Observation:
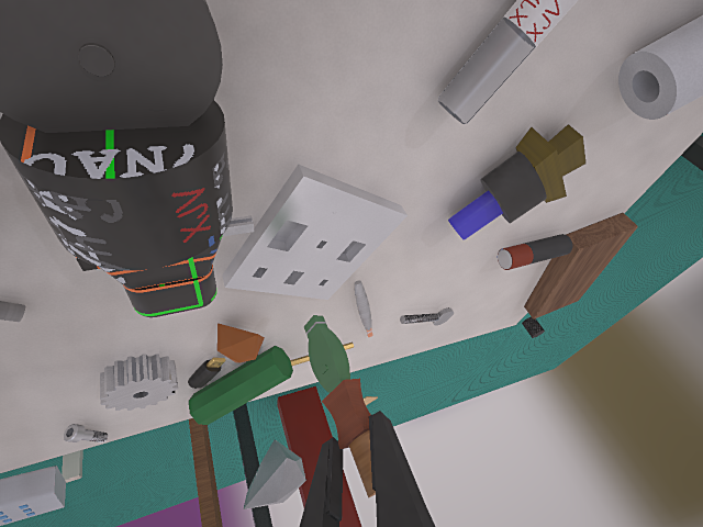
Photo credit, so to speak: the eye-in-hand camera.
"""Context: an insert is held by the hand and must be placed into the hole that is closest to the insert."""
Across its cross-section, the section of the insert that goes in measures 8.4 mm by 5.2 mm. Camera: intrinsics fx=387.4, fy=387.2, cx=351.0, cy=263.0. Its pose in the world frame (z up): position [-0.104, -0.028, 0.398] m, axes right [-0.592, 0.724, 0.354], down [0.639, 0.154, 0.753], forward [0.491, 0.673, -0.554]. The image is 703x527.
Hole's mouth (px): x=293, y=278
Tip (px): x=313, y=320
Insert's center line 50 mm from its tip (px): x=357, y=433
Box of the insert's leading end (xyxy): [304, 315, 322, 326]
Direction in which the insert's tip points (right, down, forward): [-0.38, -0.73, 0.57]
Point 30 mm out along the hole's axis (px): x=313, y=333
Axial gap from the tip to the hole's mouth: 23.8 mm
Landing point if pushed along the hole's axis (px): x=298, y=278
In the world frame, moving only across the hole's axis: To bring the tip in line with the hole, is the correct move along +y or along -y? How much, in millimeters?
-y, 2.4 mm
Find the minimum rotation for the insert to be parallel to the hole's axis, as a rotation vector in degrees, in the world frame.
[0, 2, 0]
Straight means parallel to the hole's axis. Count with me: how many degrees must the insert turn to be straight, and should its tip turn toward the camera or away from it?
2 degrees, toward the camera.
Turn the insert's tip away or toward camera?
toward
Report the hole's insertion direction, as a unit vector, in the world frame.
[0.00, 0.00, -1.00]
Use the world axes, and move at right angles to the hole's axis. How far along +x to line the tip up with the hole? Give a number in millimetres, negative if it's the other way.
0.0
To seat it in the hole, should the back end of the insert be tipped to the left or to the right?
left
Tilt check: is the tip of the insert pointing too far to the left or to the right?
left
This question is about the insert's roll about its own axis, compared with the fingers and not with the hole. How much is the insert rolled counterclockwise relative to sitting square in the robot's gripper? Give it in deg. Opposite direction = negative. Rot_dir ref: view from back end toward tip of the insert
18
